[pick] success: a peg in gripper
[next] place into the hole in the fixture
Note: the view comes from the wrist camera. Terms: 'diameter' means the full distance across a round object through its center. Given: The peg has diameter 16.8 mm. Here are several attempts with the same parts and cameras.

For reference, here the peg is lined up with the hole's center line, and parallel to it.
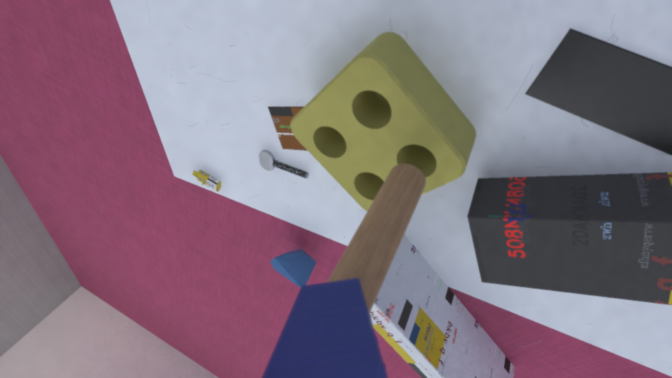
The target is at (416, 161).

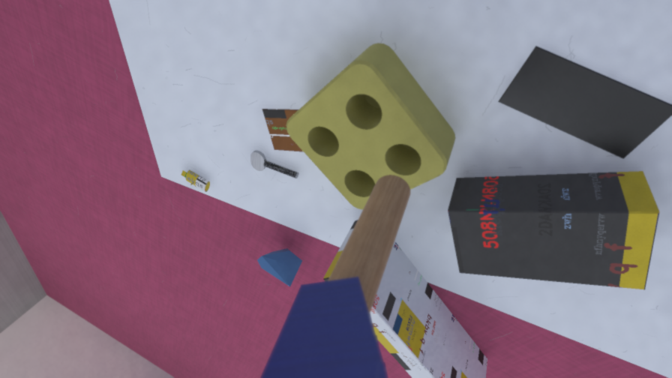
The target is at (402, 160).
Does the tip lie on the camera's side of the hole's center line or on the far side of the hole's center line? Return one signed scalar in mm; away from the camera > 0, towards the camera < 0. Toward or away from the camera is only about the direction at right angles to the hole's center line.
-0.7
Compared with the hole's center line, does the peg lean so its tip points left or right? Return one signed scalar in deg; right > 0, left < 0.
-2
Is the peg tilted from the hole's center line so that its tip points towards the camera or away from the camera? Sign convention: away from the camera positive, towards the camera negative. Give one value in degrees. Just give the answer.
4
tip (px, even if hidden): (393, 188)
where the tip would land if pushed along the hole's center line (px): (406, 160)

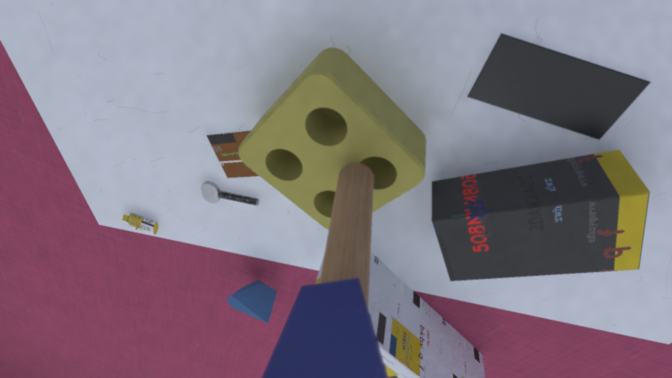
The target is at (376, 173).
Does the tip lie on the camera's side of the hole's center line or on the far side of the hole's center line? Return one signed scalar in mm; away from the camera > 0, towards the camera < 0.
2.7
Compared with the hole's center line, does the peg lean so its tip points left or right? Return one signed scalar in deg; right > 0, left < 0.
-5
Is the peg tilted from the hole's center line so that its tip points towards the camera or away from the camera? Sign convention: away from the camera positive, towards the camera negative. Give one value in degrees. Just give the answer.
2
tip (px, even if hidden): (356, 175)
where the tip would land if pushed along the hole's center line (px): (356, 173)

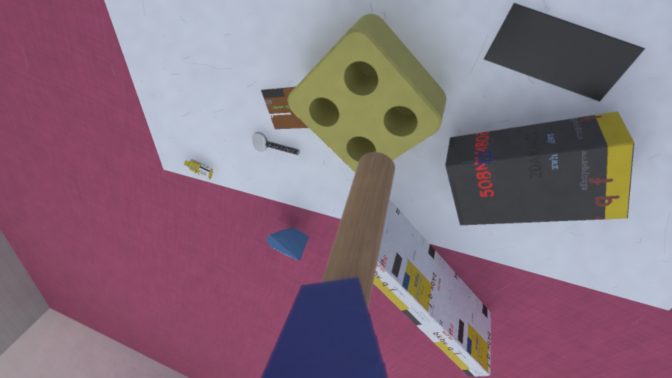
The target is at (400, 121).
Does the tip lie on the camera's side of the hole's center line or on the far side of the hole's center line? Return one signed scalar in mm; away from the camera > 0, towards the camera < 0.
-4.4
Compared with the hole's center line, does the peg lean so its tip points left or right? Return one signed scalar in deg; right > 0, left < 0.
-5
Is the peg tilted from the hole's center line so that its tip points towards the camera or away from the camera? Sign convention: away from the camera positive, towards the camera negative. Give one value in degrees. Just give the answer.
-2
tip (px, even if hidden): (377, 164)
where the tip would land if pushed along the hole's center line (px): (398, 113)

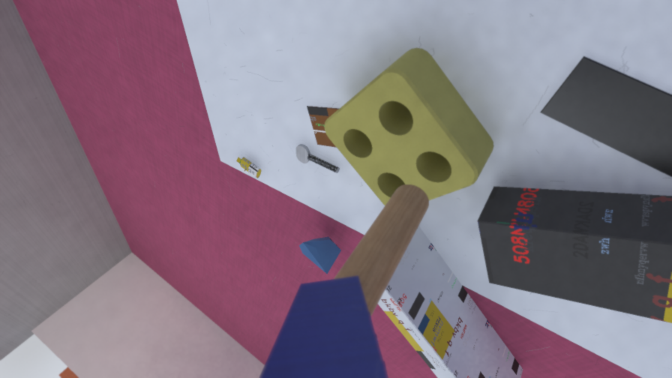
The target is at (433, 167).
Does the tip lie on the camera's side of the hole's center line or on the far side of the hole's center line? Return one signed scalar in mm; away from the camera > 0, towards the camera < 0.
-2.5
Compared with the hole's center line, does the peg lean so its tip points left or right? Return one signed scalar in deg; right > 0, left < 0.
-2
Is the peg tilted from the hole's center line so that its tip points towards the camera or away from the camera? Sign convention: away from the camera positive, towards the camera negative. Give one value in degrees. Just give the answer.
10
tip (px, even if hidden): (412, 198)
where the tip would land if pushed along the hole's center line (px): (435, 164)

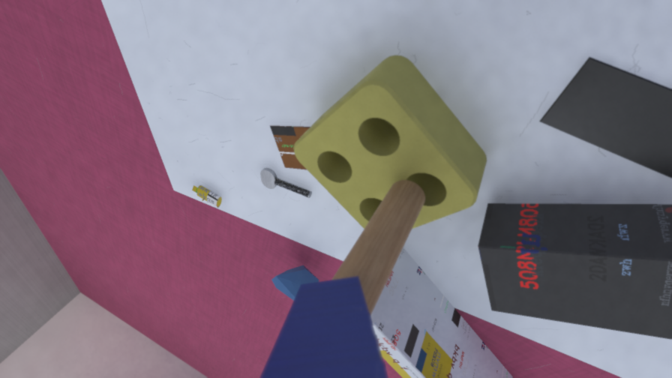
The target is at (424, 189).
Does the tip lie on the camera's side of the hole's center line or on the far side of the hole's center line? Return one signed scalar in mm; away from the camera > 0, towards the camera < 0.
5.3
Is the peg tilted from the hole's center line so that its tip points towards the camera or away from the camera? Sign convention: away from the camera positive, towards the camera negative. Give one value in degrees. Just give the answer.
6
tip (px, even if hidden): (408, 193)
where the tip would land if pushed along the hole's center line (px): (408, 192)

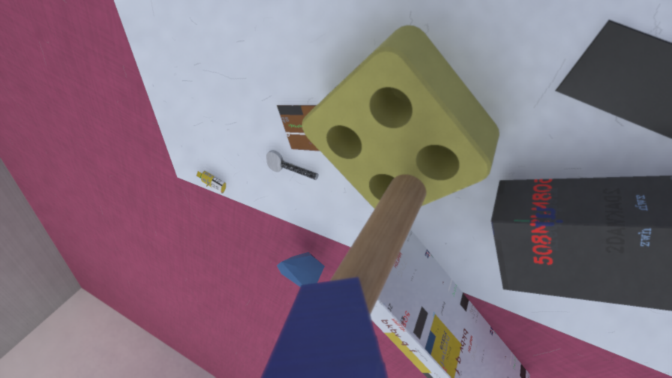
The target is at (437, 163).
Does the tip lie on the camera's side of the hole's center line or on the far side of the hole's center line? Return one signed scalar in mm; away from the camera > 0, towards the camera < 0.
12.9
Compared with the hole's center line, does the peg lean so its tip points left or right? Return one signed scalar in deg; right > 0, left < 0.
2
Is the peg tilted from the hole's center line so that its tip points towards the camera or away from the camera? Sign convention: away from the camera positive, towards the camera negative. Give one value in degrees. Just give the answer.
4
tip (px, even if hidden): (409, 187)
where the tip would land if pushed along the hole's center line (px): (414, 177)

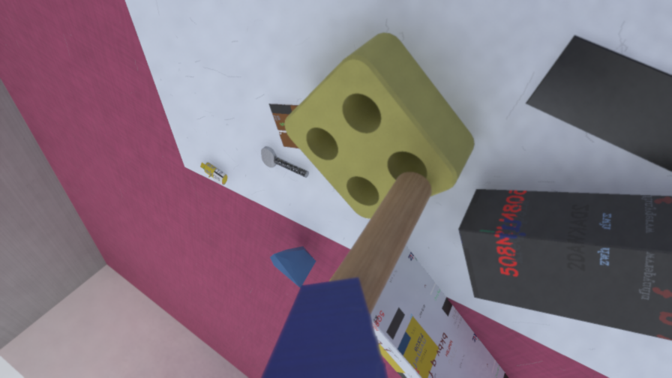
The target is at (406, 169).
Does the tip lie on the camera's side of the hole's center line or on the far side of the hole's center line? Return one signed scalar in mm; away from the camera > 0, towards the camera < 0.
3.5
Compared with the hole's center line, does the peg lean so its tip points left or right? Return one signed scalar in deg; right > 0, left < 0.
-1
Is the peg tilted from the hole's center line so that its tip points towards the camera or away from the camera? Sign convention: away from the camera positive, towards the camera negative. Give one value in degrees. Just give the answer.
4
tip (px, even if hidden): (414, 185)
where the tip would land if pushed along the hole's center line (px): (416, 182)
